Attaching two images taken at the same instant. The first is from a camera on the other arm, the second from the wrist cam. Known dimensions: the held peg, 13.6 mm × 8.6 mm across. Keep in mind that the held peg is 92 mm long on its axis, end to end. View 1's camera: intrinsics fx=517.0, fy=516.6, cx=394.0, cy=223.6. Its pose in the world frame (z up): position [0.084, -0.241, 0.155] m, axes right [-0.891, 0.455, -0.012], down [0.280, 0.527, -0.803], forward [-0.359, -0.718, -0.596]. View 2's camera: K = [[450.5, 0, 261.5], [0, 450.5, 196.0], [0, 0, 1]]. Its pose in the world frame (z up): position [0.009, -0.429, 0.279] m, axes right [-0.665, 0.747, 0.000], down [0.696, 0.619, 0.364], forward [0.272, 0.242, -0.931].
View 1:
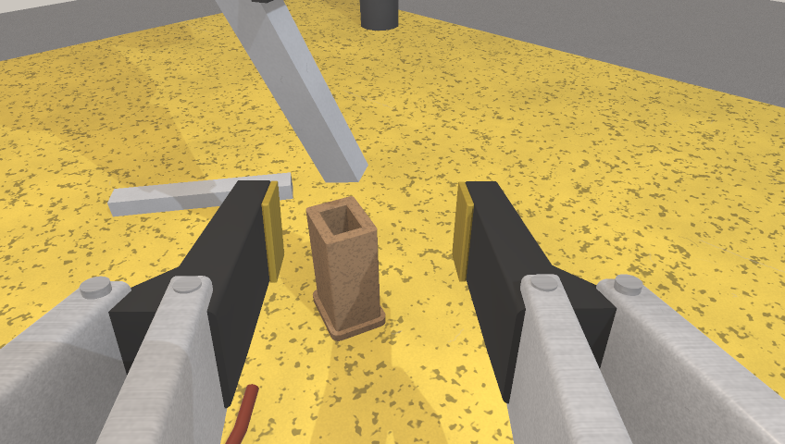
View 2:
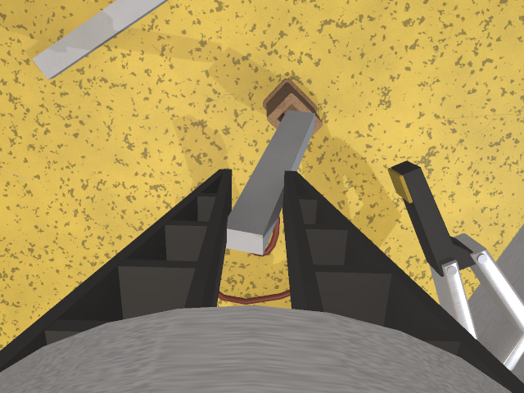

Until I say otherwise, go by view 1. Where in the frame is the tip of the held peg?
[346, 173]

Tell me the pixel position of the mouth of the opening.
[340, 218]

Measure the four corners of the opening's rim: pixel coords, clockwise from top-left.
[319, 211], [346, 204], [362, 226], [334, 234]

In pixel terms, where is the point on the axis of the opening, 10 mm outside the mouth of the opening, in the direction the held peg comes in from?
[338, 195]

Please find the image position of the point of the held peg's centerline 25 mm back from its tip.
[314, 115]

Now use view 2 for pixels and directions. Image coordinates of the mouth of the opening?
[295, 121]

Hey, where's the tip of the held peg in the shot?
[300, 119]

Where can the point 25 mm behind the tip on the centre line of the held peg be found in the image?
[289, 143]

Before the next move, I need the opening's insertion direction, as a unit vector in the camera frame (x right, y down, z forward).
[0.00, -0.36, 0.93]

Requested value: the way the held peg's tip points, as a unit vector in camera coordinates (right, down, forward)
[0.27, -0.56, 0.78]

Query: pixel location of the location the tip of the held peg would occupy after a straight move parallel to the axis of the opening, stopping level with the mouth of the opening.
[298, 113]

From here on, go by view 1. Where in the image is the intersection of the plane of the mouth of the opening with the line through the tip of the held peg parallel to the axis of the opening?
[349, 212]

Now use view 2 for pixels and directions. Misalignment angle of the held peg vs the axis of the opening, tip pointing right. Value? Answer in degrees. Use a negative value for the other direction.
16

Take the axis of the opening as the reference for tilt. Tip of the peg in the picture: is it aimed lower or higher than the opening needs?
higher

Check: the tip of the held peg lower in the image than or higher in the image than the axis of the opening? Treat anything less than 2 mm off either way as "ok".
Higher

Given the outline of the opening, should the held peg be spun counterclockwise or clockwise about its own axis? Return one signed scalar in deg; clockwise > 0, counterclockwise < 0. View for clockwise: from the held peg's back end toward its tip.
42

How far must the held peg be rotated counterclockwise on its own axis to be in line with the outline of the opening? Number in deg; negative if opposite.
-42

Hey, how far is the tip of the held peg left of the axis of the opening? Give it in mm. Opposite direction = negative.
-1.6

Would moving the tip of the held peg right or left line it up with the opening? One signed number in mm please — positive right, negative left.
-1.6
